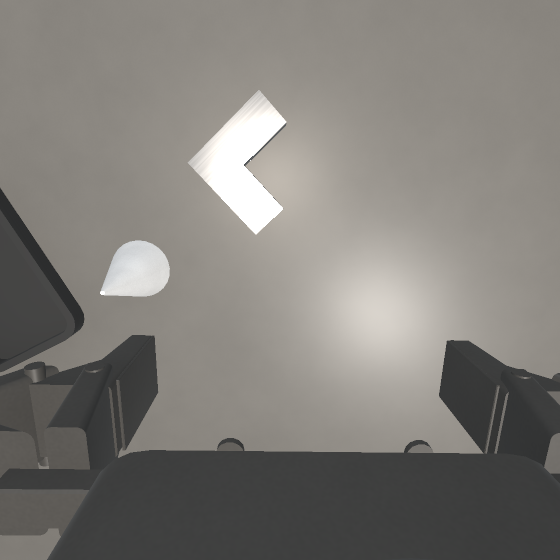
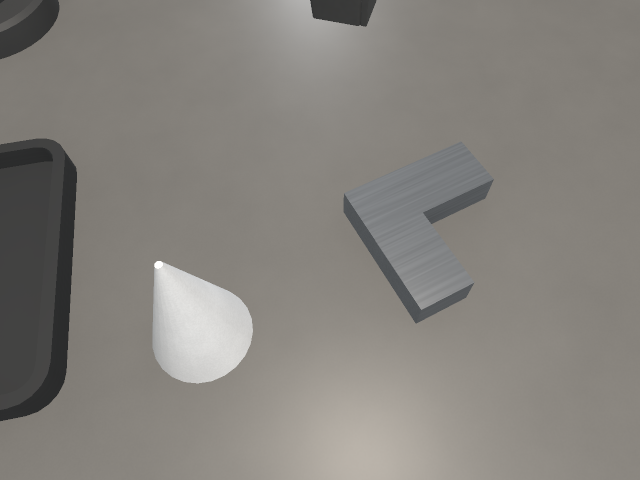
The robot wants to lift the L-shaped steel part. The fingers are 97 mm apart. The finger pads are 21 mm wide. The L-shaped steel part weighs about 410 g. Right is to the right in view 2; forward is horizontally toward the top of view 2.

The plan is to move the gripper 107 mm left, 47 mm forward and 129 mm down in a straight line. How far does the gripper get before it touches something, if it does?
All the way
